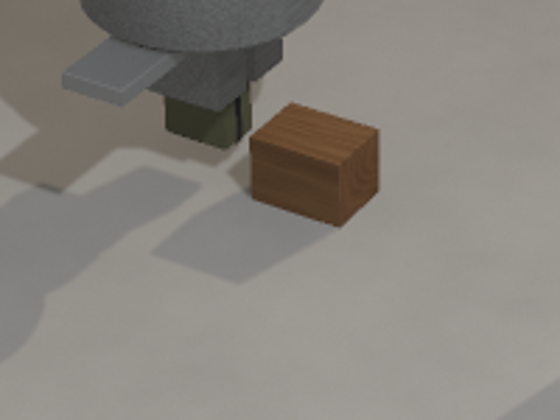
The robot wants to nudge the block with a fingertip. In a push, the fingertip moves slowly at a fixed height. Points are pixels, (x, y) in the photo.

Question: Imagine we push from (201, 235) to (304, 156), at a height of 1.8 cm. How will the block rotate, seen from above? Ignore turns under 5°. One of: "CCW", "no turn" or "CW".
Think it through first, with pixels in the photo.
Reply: In the photo, it goes mostly right.
The center of mass is at (315, 164). Projected to the push's height, it's at (314, 148).
The push's line passes through the center of mass.
Pushing right, through the center of mass, slides it with almost no turn.
Answer: no turn
